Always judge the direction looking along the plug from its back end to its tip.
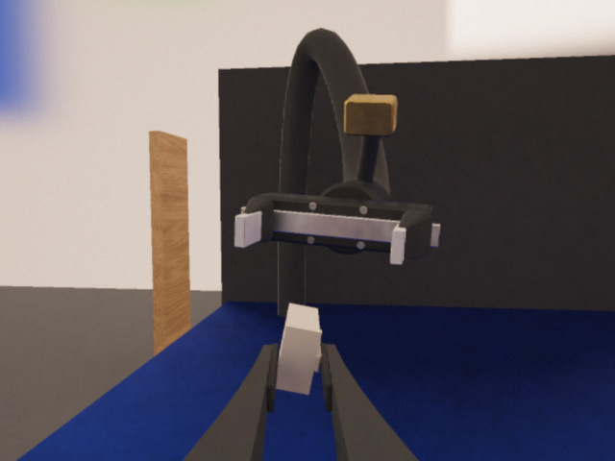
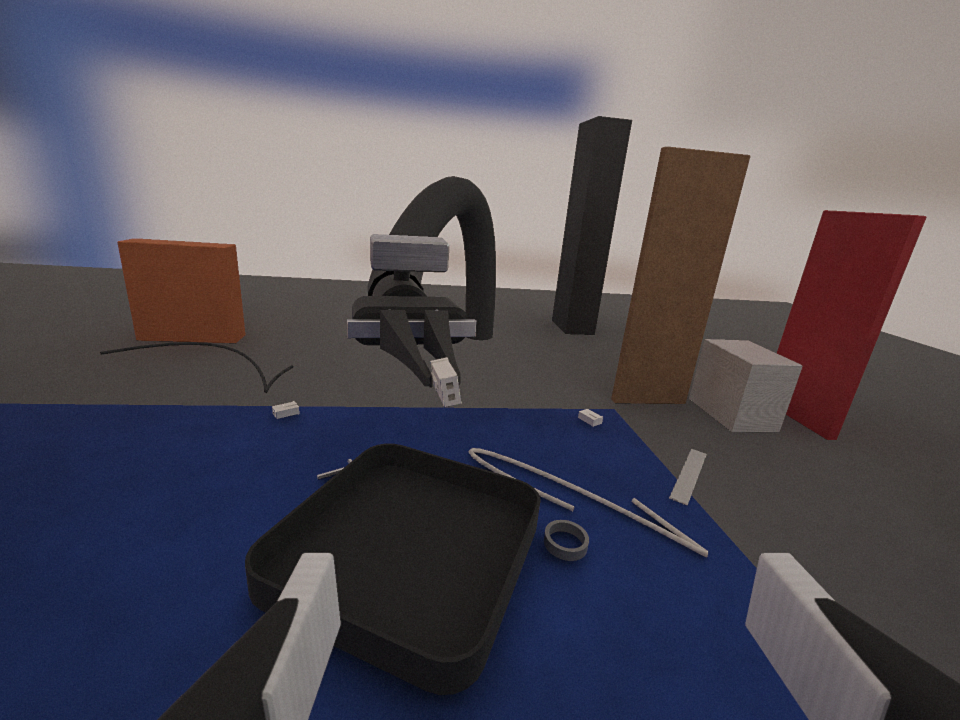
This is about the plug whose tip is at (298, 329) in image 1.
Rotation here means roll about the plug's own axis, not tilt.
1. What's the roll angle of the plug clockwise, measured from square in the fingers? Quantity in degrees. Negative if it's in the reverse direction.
11.4
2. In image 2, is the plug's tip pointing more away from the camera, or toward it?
Toward
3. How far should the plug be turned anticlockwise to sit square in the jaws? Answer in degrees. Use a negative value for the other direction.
11.4
